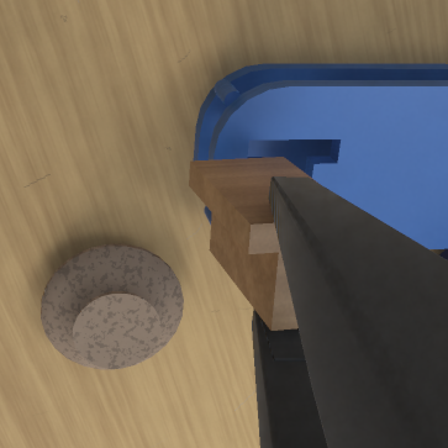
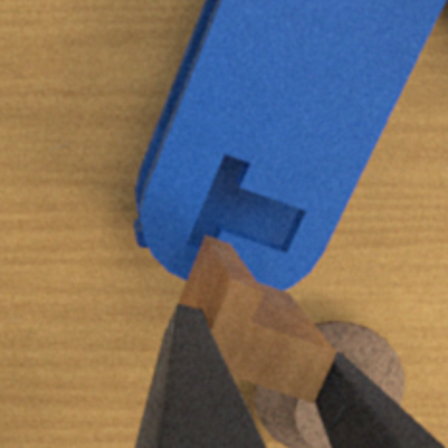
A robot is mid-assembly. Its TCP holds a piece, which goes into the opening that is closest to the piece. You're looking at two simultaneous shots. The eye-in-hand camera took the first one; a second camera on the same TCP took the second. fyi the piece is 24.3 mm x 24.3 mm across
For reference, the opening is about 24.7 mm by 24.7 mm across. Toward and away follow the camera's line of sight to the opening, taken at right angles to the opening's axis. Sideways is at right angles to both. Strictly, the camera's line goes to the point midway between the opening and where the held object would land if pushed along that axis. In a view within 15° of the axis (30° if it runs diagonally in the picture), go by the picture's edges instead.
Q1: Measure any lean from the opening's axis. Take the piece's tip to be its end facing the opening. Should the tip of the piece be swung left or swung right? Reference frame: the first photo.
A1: It should be swung right.

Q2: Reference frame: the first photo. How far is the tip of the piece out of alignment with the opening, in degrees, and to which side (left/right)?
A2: 5.6 degrees, left

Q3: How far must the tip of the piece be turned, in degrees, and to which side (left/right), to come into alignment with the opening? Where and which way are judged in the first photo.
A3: 5.6 degrees, right

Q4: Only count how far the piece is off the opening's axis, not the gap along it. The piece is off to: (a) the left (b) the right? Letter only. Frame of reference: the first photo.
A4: a

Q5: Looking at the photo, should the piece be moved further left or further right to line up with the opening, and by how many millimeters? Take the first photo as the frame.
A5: Further right, 18.0 mm

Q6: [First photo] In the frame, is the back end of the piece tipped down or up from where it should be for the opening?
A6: up
